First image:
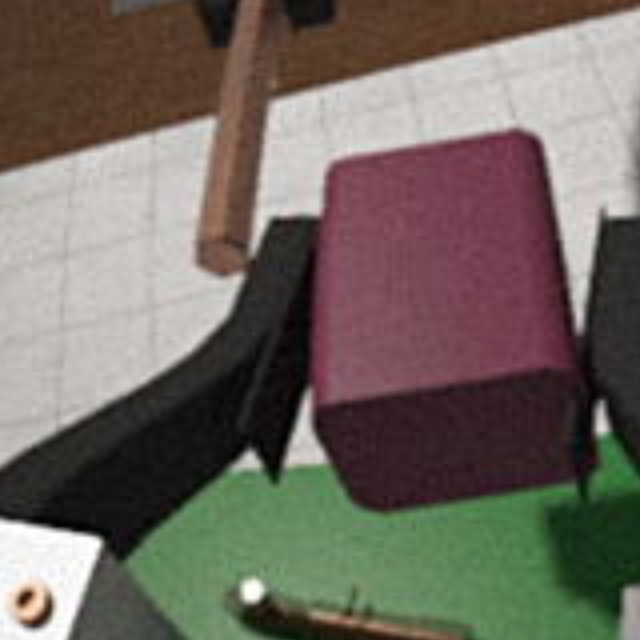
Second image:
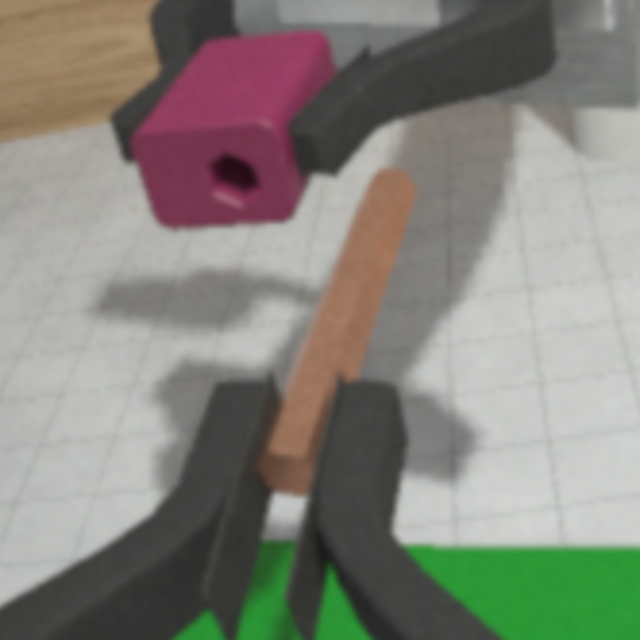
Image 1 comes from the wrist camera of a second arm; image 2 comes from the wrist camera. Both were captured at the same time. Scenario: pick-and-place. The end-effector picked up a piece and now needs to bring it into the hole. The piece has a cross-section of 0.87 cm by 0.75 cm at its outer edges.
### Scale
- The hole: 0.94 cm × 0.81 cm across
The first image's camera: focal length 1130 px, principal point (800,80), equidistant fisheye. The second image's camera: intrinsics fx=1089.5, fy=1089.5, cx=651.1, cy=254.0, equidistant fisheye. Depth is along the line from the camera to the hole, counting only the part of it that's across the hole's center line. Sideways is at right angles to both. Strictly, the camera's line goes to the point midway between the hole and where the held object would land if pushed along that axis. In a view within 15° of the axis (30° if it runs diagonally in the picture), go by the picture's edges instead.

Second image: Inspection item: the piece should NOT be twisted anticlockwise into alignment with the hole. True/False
True

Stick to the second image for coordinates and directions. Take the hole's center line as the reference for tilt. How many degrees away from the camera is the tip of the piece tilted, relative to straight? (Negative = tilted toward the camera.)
2°

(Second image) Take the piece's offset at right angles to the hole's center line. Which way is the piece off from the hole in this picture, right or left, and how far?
Right, 25.1 mm

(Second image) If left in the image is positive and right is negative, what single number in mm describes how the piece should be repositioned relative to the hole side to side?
+25.1 mm

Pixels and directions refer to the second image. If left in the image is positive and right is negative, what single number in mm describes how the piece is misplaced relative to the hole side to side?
-25.1 mm

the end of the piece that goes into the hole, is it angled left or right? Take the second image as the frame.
right
